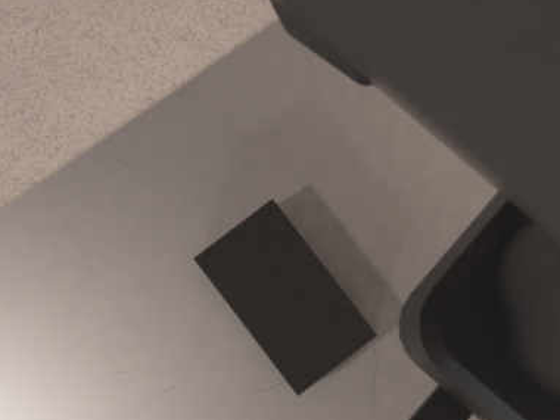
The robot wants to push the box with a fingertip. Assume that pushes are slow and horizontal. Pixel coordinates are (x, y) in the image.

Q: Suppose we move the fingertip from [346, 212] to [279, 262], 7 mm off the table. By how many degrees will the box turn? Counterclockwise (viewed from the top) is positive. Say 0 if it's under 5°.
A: 23

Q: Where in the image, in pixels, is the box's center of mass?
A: [285, 298]

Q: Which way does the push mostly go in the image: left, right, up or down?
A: left
